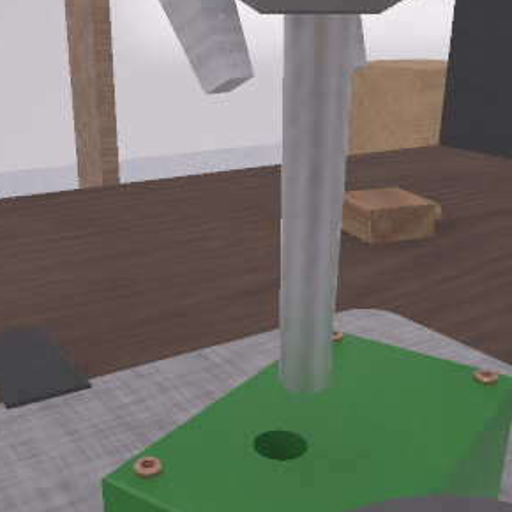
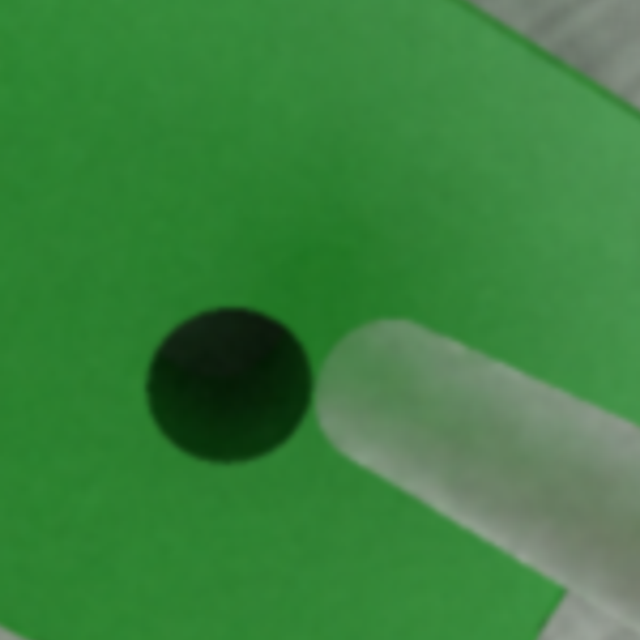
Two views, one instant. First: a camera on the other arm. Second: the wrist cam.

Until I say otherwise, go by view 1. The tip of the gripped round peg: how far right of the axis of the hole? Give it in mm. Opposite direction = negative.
3.5
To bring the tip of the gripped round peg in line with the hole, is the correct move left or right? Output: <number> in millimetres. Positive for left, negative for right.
3.5
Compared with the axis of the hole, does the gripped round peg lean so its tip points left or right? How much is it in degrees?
0.5 degrees right
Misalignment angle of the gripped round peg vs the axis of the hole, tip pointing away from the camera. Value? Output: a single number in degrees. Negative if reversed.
17.3
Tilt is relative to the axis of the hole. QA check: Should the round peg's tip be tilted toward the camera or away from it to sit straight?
The tip should be tilted 17.3° toward the camera.
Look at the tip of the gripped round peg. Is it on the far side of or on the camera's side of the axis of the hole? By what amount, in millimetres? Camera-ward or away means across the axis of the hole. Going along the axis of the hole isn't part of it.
7.1 mm to the camera's side
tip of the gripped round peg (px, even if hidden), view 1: x=304, y=379
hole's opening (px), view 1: x=280, y=444
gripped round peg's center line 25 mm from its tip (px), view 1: x=309, y=250
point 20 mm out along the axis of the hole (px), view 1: x=284, y=342
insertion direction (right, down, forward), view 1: [0.00, 0.92, 0.39]
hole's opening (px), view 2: x=230, y=385
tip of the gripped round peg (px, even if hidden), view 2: x=379, y=387
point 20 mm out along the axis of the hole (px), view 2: x=244, y=465
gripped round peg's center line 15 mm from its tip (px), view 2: x=498, y=451
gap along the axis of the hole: 16.9 mm
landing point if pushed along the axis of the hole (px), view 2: x=353, y=330
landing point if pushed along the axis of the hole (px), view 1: x=299, y=469
